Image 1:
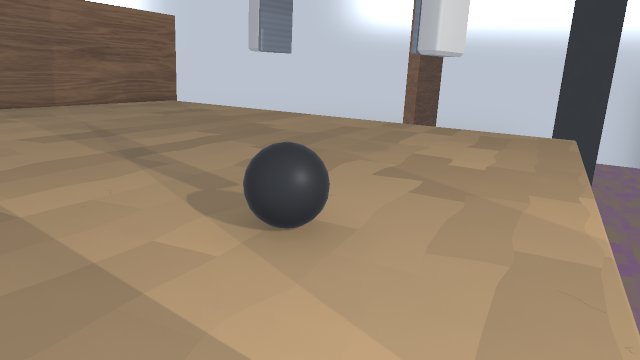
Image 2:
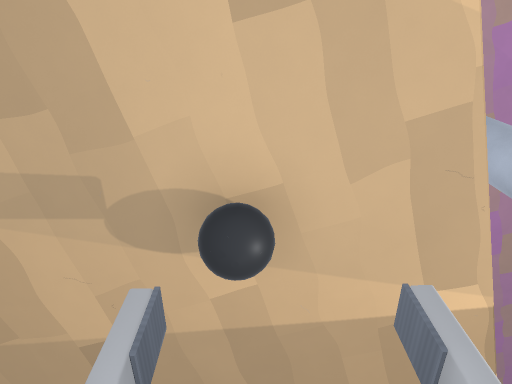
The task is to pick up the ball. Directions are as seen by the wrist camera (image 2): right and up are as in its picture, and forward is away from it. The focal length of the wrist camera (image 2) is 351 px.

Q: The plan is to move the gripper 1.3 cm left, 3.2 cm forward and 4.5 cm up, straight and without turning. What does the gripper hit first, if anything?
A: Nothing

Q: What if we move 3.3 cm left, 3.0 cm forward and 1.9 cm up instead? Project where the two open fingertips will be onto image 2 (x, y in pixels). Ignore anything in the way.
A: (112, 249) and (306, 247)

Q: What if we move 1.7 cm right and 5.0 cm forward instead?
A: (218, 277) and (392, 275)

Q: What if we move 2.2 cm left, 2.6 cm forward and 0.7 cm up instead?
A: (131, 274) and (329, 272)

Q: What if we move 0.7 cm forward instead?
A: (168, 301) and (390, 299)
